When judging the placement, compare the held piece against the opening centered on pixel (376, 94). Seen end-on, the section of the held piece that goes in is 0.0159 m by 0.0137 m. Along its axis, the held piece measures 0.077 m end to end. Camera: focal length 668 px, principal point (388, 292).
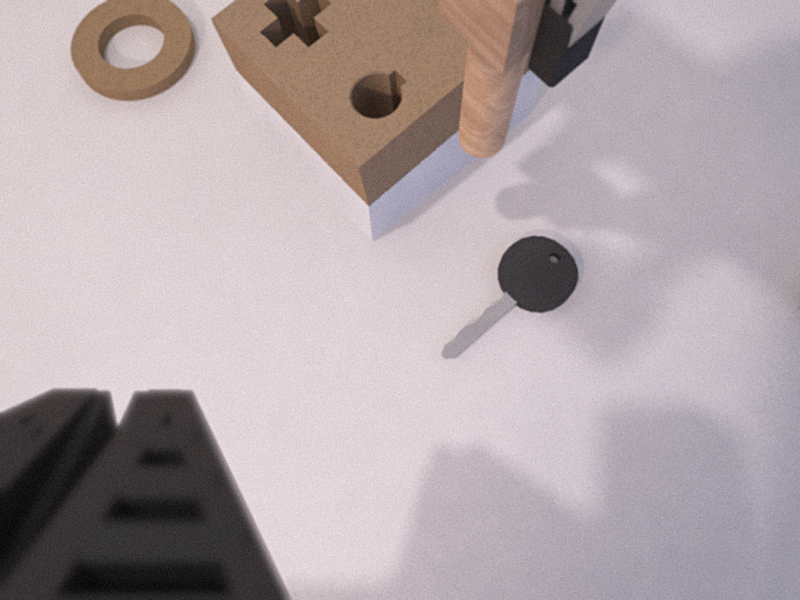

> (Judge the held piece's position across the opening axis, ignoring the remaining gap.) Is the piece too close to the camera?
Yes.
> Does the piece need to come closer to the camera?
No.
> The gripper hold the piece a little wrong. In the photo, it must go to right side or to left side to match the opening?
Left side
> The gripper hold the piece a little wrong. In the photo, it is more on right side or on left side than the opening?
Right side
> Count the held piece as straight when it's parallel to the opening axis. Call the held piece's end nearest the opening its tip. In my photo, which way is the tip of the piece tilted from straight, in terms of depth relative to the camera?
Away from the camera
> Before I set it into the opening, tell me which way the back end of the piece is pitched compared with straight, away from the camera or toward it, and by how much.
Toward the camera by 2.7°
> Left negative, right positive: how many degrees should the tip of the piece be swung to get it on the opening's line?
1.6°
